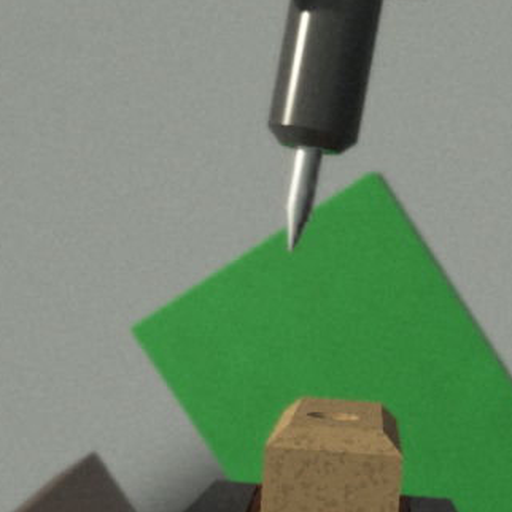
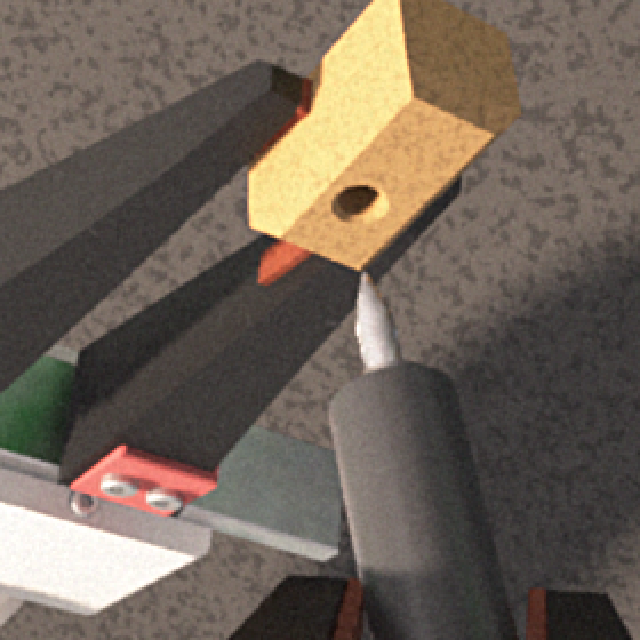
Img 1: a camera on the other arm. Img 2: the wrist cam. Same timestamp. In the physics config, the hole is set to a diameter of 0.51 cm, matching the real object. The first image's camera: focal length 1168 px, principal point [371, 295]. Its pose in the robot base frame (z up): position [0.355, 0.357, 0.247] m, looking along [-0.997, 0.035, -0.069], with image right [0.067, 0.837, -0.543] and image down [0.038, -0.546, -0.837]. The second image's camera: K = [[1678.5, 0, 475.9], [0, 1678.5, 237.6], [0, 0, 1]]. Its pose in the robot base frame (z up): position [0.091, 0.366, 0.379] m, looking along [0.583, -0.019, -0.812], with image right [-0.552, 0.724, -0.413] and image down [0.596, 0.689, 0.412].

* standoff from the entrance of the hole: 20.4 mm
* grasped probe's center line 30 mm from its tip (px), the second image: [421, 531]

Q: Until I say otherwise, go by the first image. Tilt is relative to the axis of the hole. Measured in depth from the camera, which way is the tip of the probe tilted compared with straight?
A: Toward the camera
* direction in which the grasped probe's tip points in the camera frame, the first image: [-0.18, 0.98, 0.00]
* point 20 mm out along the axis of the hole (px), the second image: [372, 342]
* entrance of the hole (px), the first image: [332, 416]
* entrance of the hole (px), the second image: [360, 205]
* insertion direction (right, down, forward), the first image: [-0.08, 1.00, 0.03]

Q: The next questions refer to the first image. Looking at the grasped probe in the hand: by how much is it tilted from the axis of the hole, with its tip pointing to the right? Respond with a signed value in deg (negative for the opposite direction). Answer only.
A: -6

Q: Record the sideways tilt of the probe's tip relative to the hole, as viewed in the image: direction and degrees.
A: Left, 6°
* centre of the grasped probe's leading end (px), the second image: [364, 274]

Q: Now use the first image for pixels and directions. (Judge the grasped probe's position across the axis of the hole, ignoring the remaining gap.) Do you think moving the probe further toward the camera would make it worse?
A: No

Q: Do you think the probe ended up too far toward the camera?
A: No
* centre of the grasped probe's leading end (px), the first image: [291, 251]
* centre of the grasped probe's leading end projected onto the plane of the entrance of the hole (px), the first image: [280, 402]
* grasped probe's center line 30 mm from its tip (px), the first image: [331, 31]
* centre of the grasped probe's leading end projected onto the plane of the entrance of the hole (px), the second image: [352, 132]
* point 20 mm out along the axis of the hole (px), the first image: [344, 258]

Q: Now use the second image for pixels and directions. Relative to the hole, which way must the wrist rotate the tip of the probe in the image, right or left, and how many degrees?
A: Right, 6 degrees

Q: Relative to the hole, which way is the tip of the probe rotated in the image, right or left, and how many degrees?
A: Left, 6 degrees
